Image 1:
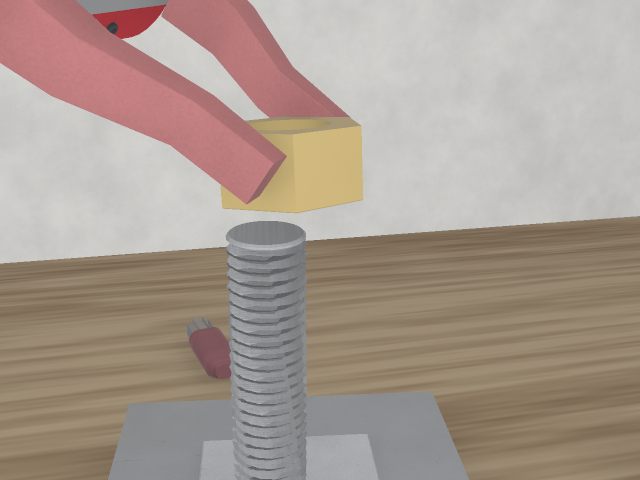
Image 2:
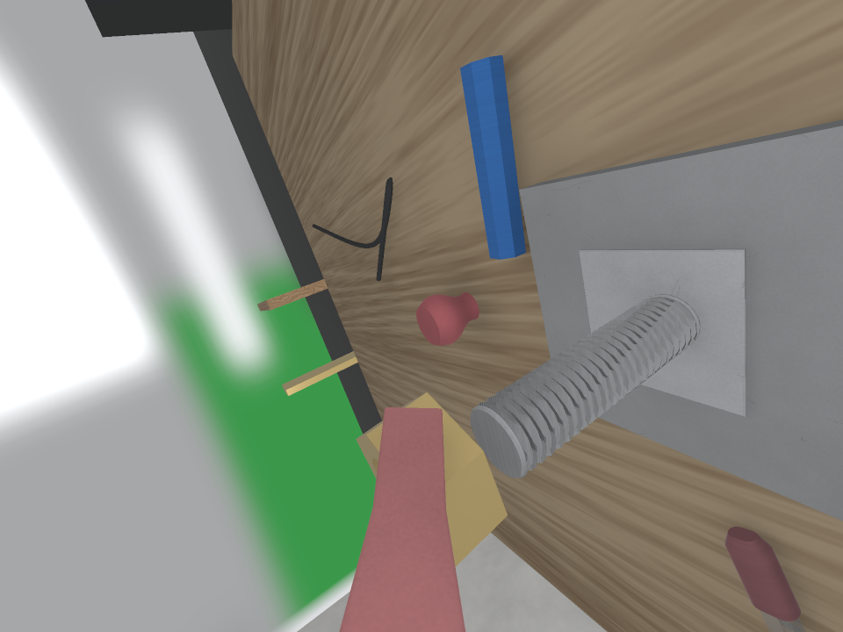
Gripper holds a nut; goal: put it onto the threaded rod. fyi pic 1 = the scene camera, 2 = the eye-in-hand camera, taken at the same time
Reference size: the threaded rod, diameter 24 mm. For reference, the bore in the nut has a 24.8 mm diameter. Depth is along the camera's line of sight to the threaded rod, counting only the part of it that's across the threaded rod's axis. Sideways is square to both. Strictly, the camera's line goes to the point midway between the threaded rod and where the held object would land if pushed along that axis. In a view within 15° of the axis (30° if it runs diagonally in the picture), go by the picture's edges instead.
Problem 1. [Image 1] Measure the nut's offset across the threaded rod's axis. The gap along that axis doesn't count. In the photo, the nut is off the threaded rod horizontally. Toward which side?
The right side
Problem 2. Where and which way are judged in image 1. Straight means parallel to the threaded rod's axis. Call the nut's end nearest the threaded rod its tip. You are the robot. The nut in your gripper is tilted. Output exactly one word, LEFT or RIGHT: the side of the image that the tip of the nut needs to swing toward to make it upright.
LEFT
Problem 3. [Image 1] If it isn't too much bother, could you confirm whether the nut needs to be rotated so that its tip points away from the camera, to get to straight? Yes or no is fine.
Yes
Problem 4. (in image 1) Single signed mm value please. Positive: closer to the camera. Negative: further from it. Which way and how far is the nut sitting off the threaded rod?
-0.7
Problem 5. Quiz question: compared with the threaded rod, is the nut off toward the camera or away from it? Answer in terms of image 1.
Away from it
